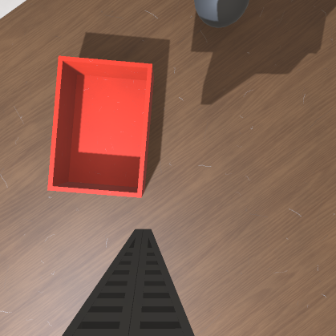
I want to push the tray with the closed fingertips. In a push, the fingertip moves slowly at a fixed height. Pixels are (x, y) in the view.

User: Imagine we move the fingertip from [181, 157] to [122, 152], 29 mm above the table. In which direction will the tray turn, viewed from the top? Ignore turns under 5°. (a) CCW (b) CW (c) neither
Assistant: b
